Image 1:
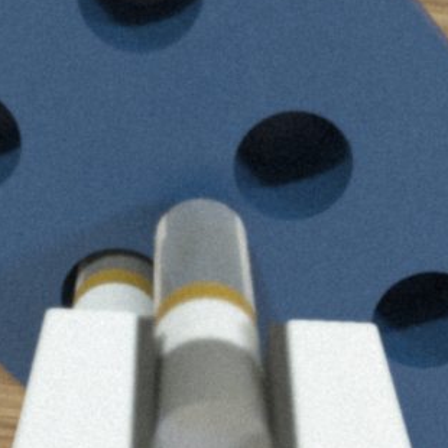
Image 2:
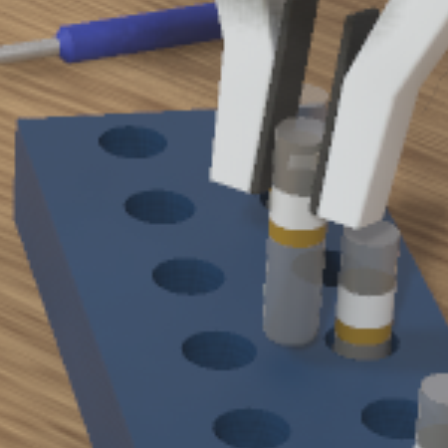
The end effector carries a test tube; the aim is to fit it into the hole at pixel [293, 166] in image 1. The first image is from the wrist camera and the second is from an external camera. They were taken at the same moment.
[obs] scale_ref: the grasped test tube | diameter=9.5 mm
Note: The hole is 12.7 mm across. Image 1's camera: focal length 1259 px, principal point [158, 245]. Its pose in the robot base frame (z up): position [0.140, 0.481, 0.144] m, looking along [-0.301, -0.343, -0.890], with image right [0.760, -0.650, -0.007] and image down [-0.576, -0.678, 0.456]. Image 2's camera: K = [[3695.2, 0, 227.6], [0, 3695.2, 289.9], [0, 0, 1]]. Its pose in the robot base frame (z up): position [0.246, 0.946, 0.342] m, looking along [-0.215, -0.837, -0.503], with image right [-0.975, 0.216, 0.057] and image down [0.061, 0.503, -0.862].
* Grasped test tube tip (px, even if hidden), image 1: [200, 235]
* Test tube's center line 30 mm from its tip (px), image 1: [208, 392]
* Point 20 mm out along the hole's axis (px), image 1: [312, 253]
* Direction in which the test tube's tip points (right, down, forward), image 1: [0.01, -0.45, 0.89]
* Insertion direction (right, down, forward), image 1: [0.01, -0.46, 0.89]
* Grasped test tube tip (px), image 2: [290, 332]
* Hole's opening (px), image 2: [219, 350]
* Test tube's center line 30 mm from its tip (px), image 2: [301, 175]
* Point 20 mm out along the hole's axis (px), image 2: [225, 246]
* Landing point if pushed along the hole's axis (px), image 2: [288, 350]
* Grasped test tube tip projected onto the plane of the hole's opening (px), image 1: [199, 221]

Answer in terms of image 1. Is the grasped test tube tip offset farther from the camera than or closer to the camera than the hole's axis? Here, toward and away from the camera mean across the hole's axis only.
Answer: Farther

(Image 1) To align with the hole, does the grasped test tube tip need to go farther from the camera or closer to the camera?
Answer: Closer
